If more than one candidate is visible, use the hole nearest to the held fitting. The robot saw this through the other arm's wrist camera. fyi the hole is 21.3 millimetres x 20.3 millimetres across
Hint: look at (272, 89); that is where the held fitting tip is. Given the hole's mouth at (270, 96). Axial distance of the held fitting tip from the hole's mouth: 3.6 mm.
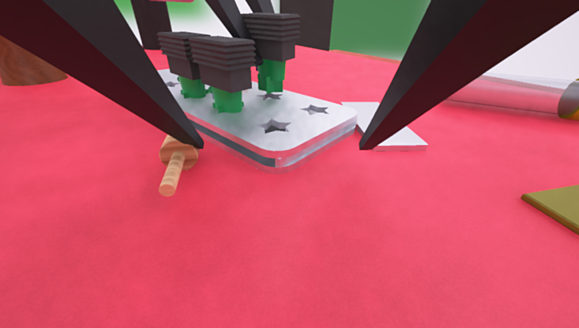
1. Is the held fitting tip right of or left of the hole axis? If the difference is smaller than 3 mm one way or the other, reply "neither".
neither

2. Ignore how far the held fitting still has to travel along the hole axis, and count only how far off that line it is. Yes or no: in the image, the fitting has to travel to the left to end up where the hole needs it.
Yes

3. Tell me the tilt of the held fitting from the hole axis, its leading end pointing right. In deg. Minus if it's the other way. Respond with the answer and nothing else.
1

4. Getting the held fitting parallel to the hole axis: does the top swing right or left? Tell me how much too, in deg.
Right, 1°

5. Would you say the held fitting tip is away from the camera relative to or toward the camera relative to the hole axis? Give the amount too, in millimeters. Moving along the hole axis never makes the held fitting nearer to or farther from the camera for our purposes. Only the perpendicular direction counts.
Hard to tell from this view: probably between 4.0 mm toward and 7.0 mm away. I'd look again from closer, or from another side.
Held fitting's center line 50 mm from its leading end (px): (269, 14)
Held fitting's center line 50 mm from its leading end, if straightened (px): (270, 14)
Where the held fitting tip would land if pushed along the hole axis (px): (272, 94)
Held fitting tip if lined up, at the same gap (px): (270, 91)
